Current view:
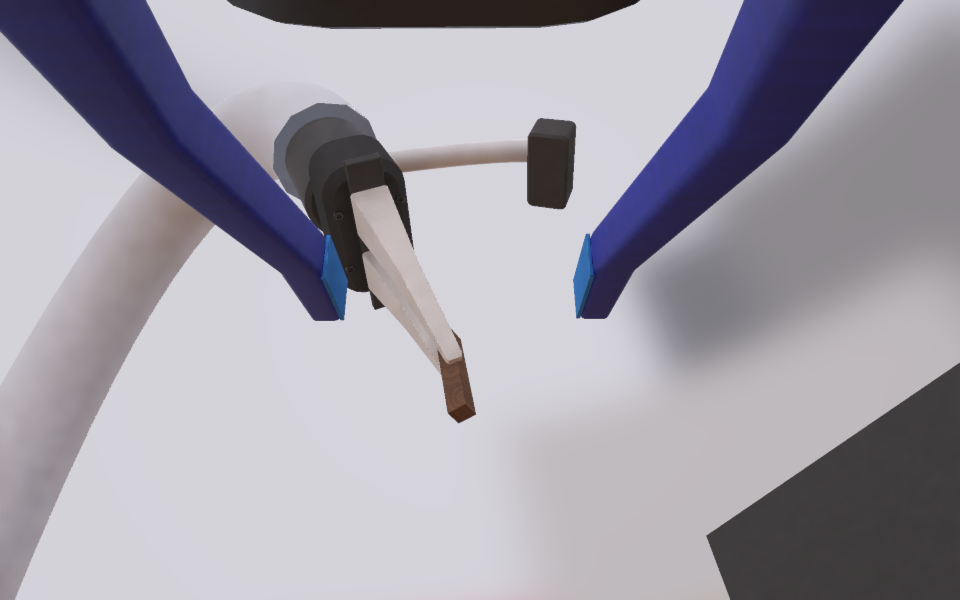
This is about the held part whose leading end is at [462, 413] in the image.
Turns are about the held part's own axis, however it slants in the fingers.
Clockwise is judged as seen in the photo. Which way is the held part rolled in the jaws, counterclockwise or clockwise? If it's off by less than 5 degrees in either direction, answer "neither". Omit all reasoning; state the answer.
Counterclockwise
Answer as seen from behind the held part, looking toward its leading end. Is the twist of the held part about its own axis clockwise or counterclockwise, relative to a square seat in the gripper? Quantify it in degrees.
28.0 degrees clockwise
